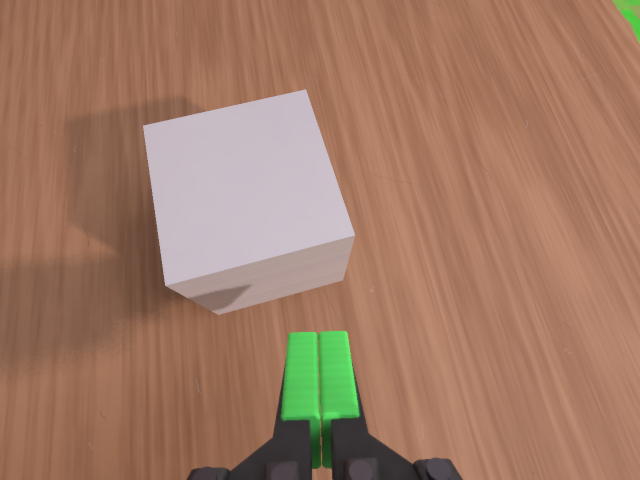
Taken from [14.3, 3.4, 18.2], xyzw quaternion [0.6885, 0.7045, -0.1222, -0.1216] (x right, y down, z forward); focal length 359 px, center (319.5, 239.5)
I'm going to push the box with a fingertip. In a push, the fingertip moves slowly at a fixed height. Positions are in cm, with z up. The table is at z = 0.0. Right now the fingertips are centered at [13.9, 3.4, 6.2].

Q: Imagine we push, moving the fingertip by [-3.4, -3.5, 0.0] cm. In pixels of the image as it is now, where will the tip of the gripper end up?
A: [222, 251]

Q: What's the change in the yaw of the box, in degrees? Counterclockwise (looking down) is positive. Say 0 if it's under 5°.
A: -16
